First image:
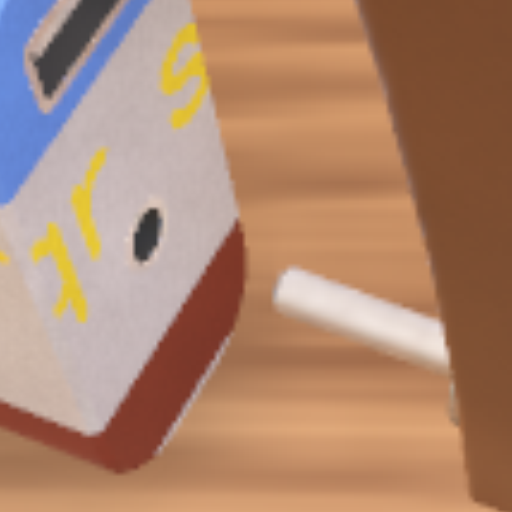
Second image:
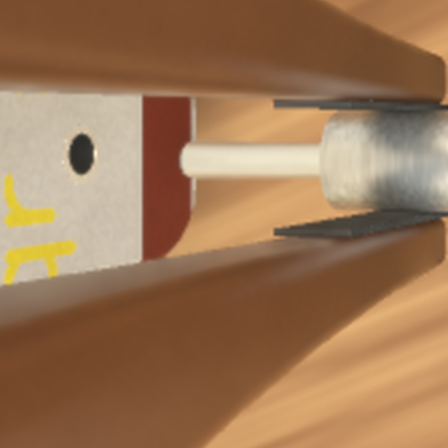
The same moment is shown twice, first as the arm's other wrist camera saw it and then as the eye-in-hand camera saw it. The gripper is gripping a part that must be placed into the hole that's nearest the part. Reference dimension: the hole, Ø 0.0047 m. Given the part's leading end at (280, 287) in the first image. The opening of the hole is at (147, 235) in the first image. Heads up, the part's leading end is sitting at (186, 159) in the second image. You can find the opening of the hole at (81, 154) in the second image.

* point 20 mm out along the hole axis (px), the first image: (356, 312)
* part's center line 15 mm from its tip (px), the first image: (443, 348)
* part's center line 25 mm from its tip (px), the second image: (402, 160)
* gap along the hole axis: 1.31 cm
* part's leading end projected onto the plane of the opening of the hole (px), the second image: (80, 158)
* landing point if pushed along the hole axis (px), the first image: (143, 237)
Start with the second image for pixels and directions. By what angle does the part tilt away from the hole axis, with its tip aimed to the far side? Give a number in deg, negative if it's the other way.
-1.2
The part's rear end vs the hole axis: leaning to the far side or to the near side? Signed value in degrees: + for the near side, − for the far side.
-1.2
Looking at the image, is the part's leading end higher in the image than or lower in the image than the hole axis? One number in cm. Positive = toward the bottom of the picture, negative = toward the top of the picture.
0.05
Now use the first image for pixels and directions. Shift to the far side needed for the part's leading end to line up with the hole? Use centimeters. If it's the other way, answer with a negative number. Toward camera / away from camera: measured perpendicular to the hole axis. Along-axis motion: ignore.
0.05
